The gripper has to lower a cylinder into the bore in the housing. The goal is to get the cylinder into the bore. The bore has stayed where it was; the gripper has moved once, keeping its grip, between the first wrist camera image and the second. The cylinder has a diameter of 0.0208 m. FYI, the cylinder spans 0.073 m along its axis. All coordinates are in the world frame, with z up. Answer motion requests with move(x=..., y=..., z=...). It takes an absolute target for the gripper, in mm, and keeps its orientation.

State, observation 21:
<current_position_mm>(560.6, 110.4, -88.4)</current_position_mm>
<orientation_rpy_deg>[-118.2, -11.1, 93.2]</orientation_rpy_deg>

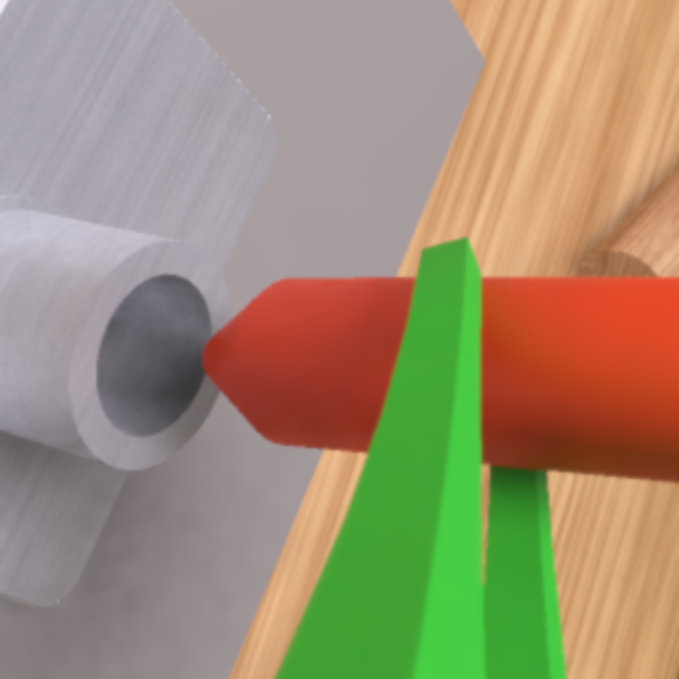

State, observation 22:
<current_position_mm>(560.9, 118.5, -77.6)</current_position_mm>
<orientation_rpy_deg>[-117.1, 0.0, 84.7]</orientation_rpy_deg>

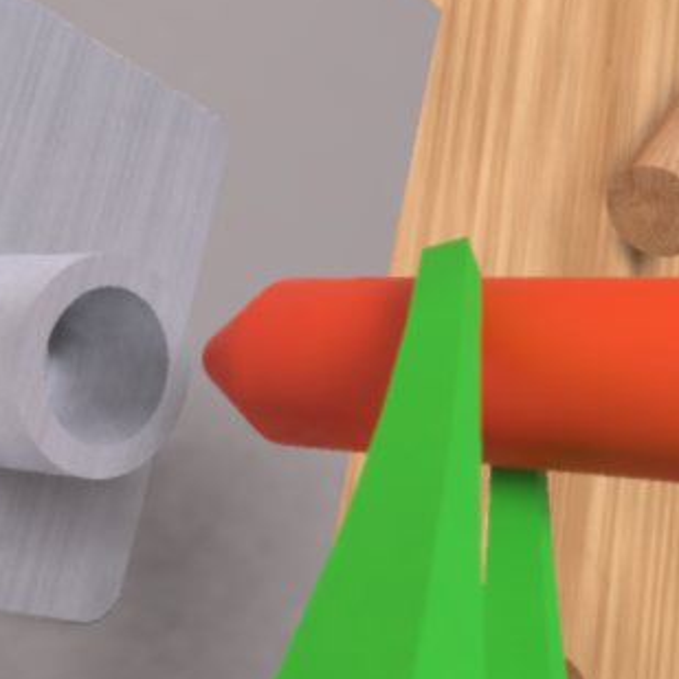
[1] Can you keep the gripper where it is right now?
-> move(x=560.9, y=118.5, z=-77.6)
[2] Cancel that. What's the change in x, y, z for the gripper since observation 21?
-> (0.3, 8.1, 10.8)
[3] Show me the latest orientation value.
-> [-117.1, 0.0, 84.7]
